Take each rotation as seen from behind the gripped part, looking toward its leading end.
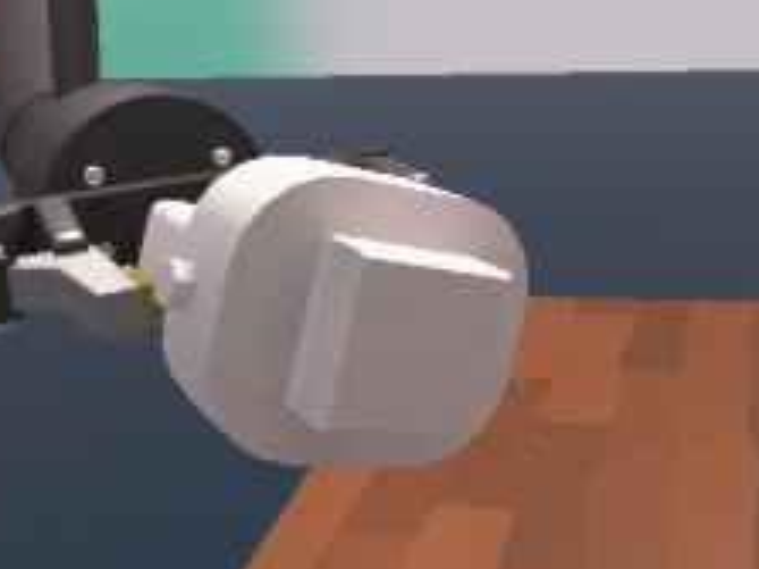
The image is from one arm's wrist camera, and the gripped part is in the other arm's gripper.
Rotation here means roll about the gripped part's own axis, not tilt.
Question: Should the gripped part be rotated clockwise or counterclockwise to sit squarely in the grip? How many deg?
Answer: Clockwise, 20°
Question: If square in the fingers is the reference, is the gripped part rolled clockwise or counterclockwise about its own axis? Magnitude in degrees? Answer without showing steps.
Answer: Counterclockwise, 20°
